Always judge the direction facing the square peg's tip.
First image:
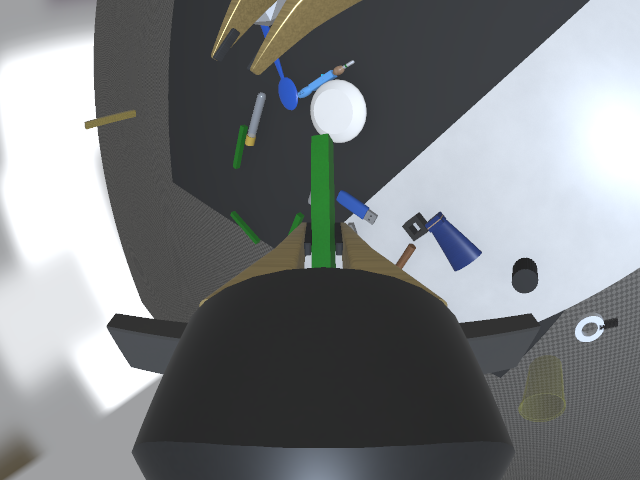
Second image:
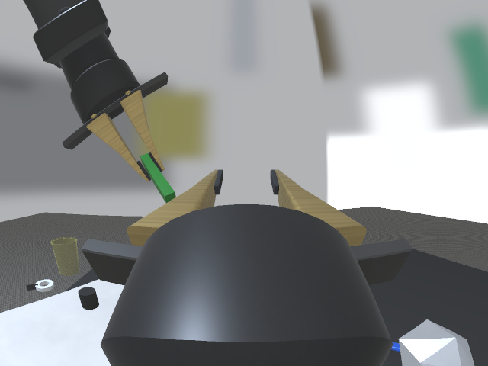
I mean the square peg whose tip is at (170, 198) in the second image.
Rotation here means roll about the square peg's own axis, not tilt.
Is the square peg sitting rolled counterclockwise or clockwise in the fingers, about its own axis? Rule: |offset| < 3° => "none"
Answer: clockwise

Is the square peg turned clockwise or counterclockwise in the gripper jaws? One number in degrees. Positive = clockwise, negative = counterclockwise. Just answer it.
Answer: 18
